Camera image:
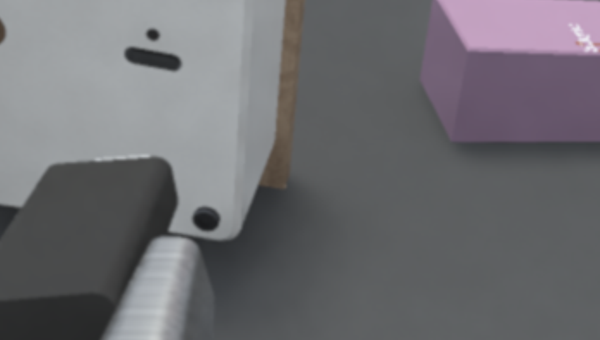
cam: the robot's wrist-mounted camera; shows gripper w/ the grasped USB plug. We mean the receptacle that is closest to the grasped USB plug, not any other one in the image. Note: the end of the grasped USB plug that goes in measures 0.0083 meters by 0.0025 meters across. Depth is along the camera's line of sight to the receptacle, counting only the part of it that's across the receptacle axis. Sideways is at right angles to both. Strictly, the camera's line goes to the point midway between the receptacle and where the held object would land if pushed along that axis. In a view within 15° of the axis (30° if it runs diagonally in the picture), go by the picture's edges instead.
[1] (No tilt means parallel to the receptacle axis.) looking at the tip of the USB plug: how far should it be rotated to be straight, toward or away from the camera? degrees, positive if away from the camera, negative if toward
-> -11°
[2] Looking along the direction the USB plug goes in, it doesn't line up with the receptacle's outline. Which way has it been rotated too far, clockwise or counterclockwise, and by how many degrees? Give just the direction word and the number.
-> counterclockwise 13
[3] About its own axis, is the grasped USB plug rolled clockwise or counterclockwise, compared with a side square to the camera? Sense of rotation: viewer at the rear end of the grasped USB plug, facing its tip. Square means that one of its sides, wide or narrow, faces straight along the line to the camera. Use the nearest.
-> Counterclockwise
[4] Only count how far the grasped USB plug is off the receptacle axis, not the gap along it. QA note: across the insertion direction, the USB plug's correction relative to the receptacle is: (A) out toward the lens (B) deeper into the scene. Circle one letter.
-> B
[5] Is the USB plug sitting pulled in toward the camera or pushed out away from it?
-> Pulled in toward the camera, 4.9 mm.
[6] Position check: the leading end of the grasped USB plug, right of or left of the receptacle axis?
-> Right
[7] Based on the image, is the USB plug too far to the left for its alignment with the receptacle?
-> No
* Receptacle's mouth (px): x=153, y=59
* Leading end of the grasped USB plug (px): x=125, y=165
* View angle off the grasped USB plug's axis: 26°
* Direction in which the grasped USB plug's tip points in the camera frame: [-0.16, -0.47, 0.87]
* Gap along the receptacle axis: 34.1 mm
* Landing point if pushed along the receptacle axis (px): x=191, y=51
